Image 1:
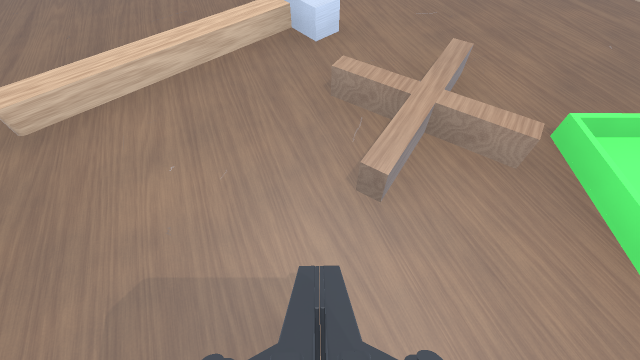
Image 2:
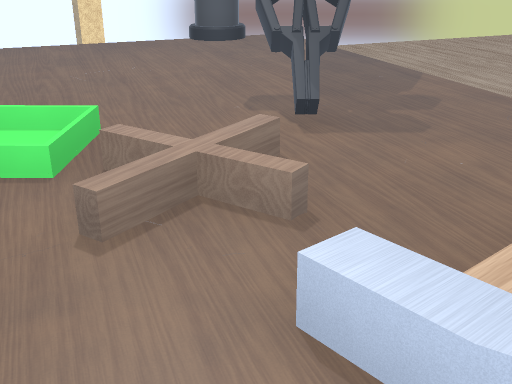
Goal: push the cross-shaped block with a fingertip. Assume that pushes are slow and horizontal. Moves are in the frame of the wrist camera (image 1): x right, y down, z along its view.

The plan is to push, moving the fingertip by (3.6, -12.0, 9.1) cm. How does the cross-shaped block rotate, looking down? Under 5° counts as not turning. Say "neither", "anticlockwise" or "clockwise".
clockwise

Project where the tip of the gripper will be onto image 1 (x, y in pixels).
(369, 75)

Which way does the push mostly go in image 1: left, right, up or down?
up

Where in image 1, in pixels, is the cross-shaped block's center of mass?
(422, 107)
